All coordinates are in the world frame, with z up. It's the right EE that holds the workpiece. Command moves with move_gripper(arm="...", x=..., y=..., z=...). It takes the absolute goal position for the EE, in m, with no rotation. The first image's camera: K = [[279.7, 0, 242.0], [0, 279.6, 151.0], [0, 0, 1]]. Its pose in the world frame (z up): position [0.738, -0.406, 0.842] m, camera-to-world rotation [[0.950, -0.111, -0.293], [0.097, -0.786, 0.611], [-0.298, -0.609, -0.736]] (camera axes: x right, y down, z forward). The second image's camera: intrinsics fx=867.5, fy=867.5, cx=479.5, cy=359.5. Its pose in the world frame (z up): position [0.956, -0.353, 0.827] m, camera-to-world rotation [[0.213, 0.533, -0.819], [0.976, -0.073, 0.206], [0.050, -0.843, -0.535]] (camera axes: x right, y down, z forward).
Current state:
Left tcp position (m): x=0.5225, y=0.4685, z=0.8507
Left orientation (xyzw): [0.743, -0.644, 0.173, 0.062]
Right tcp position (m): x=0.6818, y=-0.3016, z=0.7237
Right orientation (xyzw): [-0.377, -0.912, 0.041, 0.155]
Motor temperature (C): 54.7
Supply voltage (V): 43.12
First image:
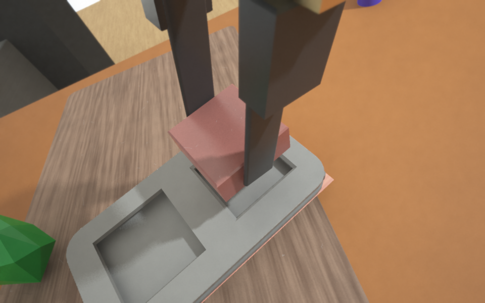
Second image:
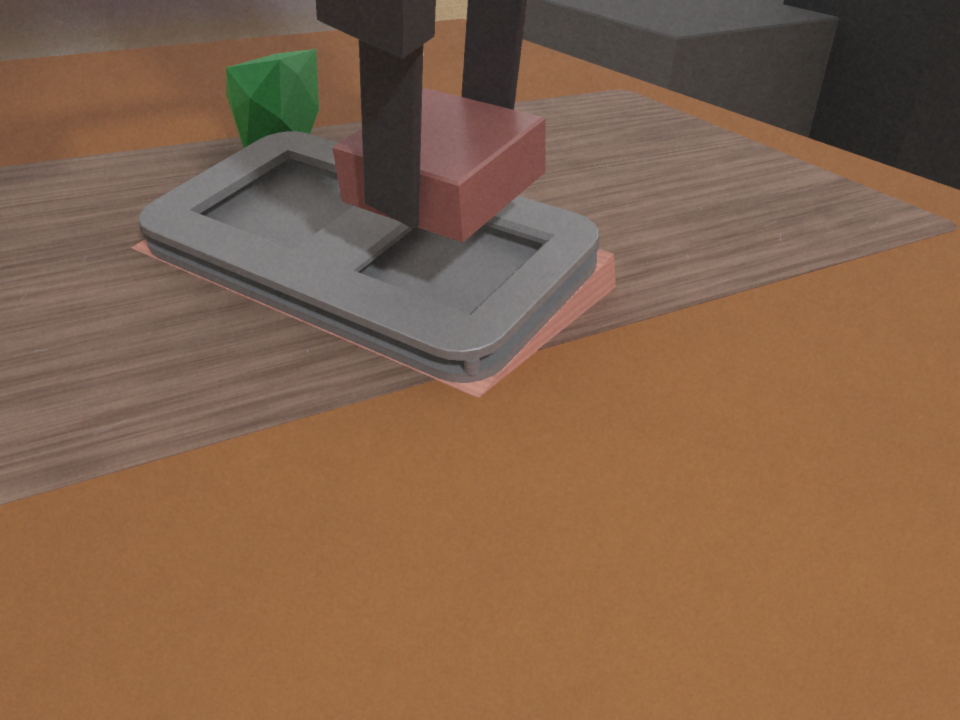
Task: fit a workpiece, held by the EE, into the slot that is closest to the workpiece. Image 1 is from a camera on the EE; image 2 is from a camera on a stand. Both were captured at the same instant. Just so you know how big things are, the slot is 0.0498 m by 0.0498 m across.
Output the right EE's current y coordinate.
-0.3016
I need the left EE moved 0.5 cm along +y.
move_gripper(arm="left", x=0.5225, y=0.4735, z=0.8507)
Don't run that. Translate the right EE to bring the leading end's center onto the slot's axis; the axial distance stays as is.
move_gripper(arm="right", x=0.6820, y=-0.3015, z=0.7237)
